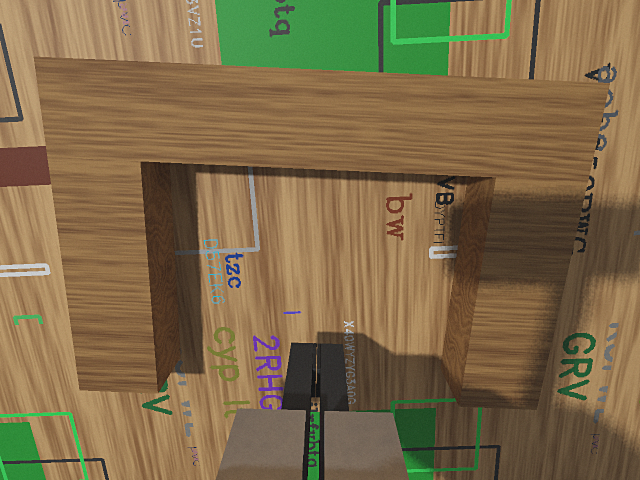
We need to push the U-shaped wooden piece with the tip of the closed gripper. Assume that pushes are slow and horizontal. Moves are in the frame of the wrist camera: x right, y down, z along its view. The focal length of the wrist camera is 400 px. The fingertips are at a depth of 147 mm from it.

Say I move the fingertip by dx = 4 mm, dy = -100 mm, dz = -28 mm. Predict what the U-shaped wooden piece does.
It slides along with almost no turn.
